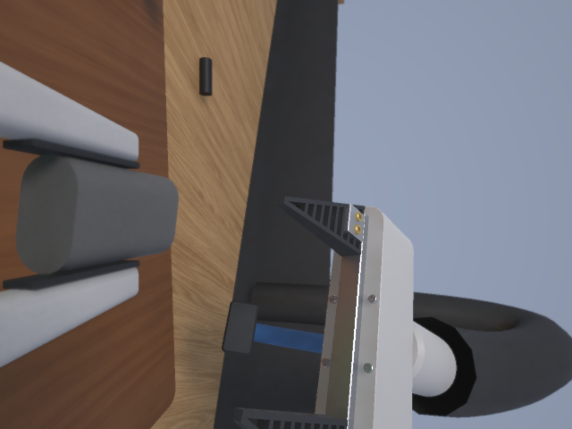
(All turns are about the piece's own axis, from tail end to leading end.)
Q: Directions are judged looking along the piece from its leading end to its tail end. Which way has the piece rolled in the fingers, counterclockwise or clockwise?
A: counterclockwise
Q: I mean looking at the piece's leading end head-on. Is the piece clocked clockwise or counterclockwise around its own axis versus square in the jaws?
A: counterclockwise
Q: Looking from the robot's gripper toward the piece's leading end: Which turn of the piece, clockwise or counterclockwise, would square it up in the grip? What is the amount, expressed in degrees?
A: 6 degrees counterclockwise
